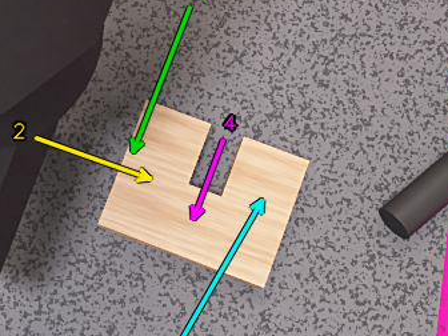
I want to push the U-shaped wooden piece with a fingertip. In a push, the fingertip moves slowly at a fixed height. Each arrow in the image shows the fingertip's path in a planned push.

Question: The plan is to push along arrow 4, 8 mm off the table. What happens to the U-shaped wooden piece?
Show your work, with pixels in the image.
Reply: The push goes from (223, 140) to (193, 218).
In the image, it goes mostly down.
The center of mass is at (201, 197).
The push's line passes through the center of mass.
Pushing down, through the center of mass, slides it with almost no turn.
Answer: It slides along with almost no turn.
